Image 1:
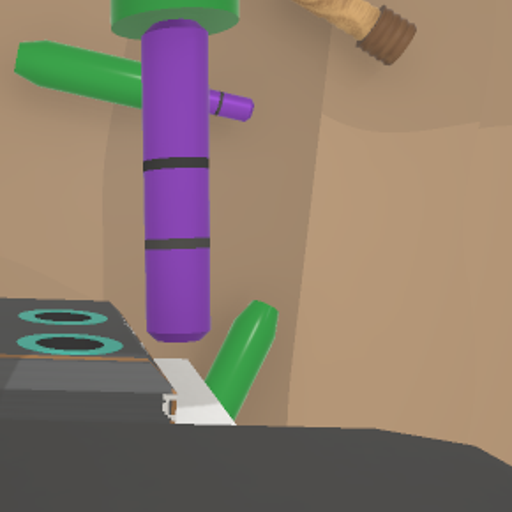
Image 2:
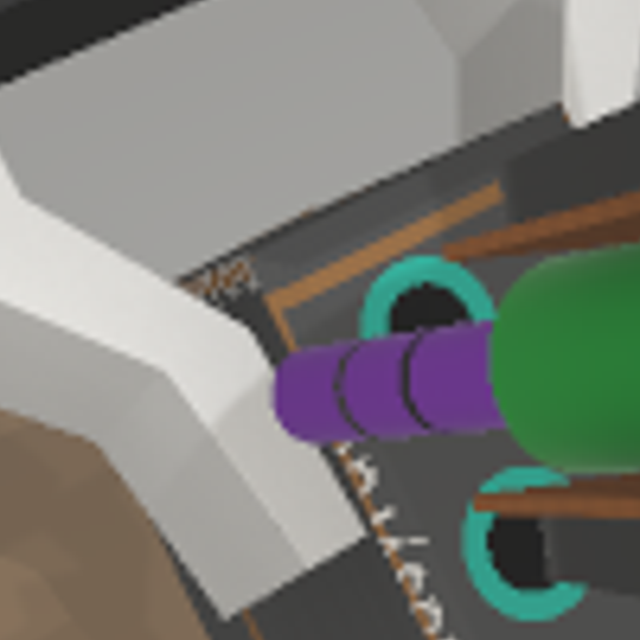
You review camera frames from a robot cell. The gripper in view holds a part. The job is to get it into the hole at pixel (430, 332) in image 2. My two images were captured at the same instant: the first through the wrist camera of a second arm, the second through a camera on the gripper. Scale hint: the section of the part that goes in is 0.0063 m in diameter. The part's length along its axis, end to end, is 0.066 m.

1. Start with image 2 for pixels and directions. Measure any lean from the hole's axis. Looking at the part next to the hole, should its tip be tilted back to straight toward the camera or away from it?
Its tip should be tilted back away from the camera.
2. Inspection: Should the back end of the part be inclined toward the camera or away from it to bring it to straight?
The back end should be inclined 5° toward the camera.
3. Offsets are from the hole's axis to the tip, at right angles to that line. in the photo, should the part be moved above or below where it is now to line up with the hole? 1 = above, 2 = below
1
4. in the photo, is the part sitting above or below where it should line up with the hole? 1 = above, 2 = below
2
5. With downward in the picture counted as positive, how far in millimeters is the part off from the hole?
+1.9 mm
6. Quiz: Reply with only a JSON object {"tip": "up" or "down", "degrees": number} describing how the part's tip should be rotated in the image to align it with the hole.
{"tip": "down", "degrees": 4}
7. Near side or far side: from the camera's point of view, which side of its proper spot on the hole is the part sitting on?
Near side
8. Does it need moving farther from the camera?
Yes.
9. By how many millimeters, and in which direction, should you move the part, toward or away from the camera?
10.7 mm away from the camera
